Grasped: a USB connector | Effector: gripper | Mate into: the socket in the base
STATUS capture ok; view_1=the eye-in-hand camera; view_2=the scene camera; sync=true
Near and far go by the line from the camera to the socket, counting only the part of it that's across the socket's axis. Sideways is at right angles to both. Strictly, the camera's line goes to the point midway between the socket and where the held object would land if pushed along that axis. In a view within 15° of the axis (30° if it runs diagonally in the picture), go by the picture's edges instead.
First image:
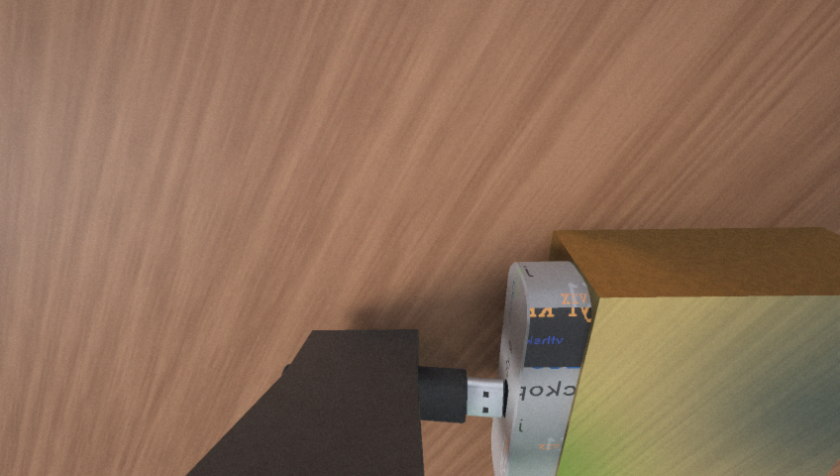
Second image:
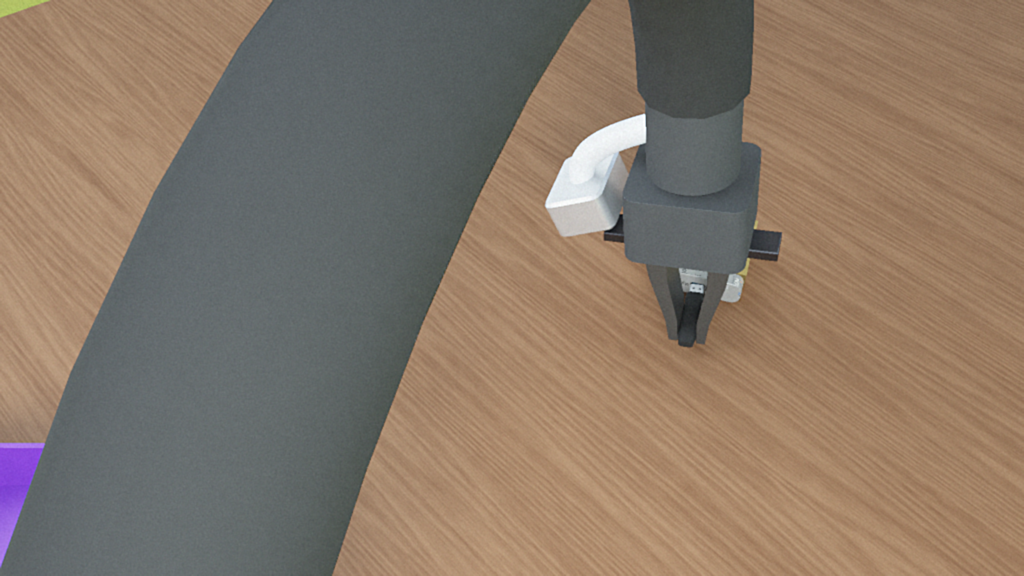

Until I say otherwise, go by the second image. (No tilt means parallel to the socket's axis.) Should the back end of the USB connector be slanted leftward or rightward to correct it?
It should be slanted leftward.

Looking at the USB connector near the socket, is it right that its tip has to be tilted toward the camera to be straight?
No

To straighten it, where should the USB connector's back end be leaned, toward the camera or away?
It should be leaned toward the camera.

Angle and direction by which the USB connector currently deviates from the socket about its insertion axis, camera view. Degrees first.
7° counterclockwise

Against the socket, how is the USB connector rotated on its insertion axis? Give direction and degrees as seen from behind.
Anticlockwise 7°

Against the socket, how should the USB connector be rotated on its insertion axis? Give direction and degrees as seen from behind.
Clockwise 7°
